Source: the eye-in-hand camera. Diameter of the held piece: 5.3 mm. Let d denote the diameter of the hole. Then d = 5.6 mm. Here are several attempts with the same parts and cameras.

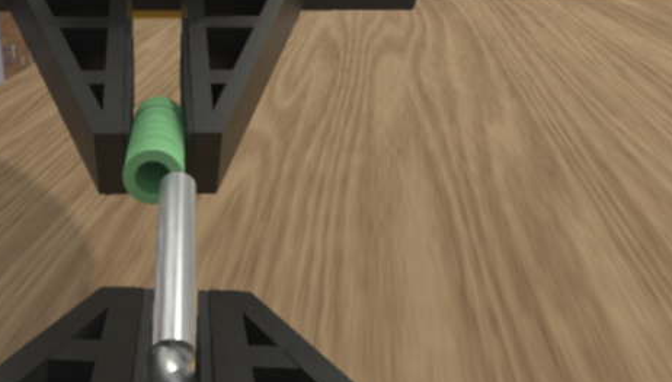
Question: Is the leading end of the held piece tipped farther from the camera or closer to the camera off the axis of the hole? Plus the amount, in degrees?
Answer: Closer, 13°

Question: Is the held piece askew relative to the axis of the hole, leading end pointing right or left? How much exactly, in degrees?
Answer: Left, 1°

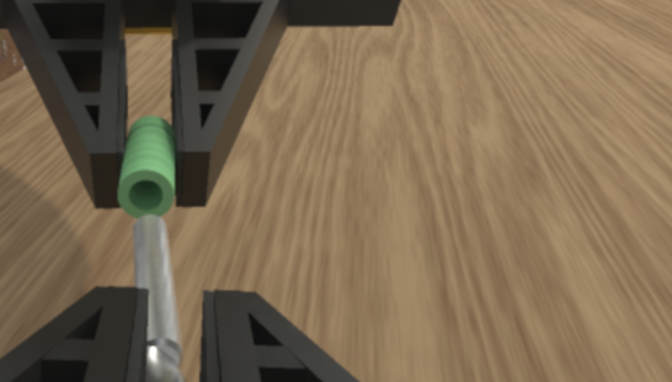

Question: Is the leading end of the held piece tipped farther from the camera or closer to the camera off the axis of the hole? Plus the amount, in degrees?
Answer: Farther, 3°

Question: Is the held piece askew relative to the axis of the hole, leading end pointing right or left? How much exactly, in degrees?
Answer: Left, 5°
